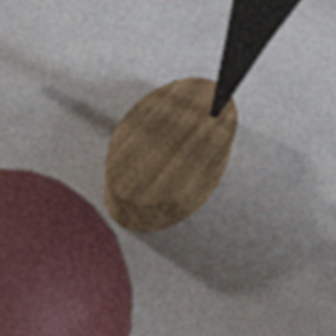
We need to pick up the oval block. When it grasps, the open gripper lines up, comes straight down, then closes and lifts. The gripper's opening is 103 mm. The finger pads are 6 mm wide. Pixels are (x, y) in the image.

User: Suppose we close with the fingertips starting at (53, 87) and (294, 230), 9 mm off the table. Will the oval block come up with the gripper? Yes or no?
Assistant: Yes
